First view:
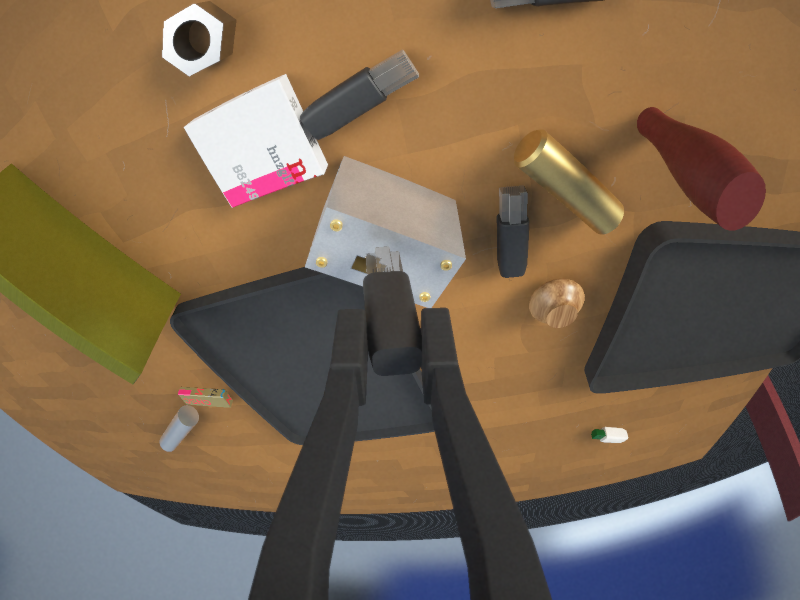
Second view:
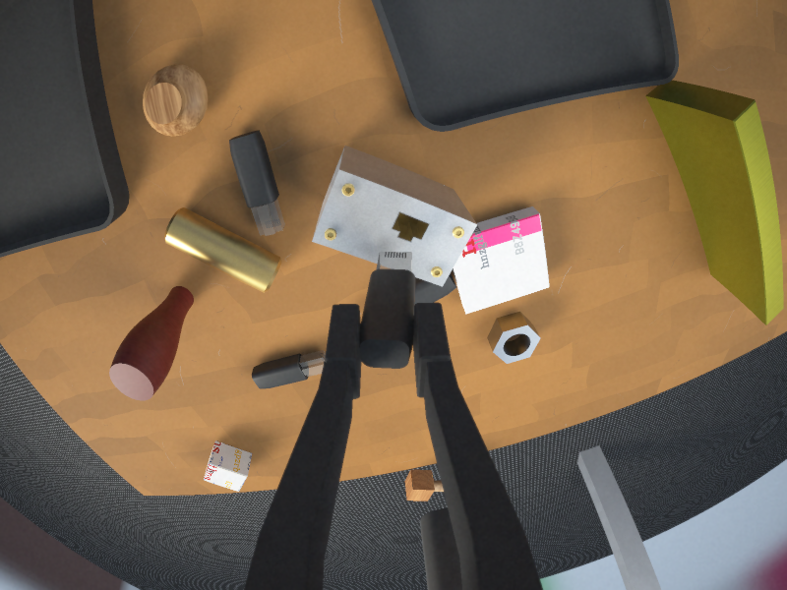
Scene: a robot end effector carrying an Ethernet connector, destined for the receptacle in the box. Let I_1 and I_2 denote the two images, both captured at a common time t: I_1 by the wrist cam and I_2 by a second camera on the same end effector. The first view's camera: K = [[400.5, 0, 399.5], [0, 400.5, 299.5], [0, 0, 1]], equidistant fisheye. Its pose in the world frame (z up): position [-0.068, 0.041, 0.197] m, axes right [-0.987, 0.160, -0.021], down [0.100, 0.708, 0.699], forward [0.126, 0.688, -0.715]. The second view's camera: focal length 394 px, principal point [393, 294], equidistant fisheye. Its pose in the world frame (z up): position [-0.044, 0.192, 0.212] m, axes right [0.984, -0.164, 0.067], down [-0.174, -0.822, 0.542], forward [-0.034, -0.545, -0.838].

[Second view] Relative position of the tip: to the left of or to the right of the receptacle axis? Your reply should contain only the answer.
Left
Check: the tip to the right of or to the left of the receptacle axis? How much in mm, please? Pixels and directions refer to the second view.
Left, 7.7 mm
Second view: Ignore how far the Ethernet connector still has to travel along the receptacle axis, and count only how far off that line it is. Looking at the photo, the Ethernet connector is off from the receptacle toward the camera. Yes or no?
No
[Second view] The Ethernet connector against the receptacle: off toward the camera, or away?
away
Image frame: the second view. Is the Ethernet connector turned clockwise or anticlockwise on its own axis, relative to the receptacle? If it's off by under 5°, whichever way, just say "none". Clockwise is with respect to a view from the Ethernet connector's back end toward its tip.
Anticlockwise
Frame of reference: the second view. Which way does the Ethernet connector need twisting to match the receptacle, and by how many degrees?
Clockwise, 24°
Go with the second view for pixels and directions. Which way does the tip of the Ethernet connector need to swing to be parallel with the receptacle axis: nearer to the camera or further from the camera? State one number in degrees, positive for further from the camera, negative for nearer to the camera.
+3
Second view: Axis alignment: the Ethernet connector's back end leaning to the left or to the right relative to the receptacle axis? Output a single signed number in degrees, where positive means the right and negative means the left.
-8
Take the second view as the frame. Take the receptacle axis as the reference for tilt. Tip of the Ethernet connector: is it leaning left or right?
Right.
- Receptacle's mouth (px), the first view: [368, 266]
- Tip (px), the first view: [382, 259]
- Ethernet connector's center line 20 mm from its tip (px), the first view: [387, 295]
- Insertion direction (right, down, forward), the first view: [0.02, -0.70, 0.72]
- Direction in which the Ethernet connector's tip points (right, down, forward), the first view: [-0.12, -0.64, 0.76]
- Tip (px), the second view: [396, 259]
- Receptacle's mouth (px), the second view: [410, 226]
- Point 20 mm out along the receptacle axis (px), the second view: [417, 250]
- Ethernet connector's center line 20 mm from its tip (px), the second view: [391, 292]
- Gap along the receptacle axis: 7.5 mm
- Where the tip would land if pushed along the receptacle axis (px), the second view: [394, 250]
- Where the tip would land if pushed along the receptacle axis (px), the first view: [383, 246]
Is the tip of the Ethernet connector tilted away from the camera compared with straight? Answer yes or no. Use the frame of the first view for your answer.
yes
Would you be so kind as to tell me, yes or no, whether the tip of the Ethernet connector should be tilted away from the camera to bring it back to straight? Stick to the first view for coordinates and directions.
No
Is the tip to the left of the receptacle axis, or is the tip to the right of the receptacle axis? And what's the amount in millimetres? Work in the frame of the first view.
Right, 4.7 mm
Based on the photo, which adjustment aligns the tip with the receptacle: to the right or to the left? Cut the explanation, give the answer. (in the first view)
Left
